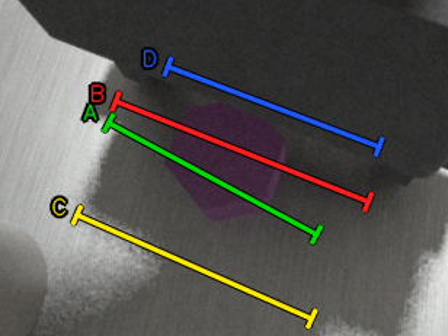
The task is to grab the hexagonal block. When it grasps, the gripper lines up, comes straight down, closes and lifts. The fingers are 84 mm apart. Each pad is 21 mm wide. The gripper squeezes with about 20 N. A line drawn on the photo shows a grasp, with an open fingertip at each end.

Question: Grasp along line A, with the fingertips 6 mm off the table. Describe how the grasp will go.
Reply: It's held firmly, and lifts cleanly.
